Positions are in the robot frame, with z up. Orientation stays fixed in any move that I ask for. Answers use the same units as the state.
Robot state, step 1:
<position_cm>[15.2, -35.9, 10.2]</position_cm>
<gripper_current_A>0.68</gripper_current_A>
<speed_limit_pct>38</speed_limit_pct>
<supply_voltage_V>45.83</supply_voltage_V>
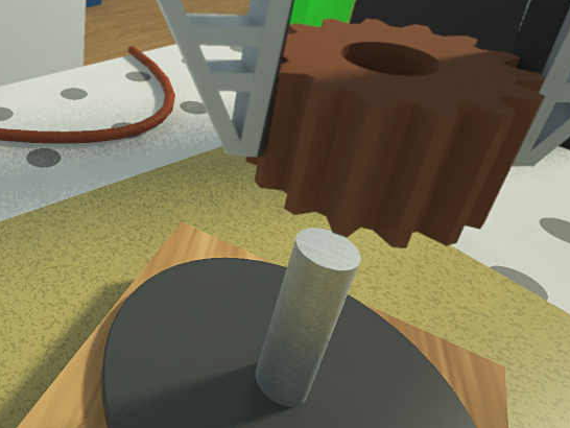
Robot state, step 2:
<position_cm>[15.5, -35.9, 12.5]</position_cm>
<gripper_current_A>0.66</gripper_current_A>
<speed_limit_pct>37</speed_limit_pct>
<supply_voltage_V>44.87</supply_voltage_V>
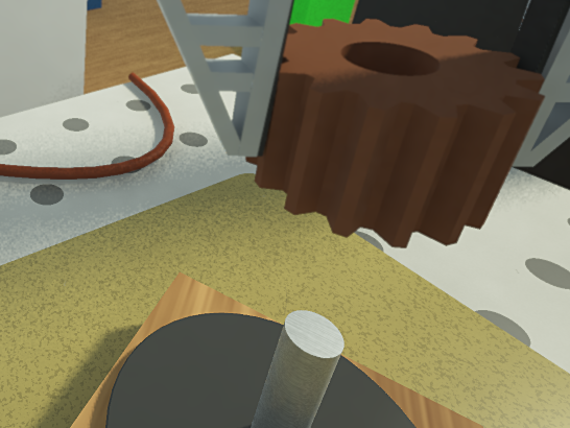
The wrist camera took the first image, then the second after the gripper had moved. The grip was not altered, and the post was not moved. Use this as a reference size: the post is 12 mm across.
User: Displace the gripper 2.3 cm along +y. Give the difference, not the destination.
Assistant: [0.0, 2.3, 0.0]

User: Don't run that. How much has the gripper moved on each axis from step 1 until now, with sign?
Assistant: [0.3, 0.0, 2.3]
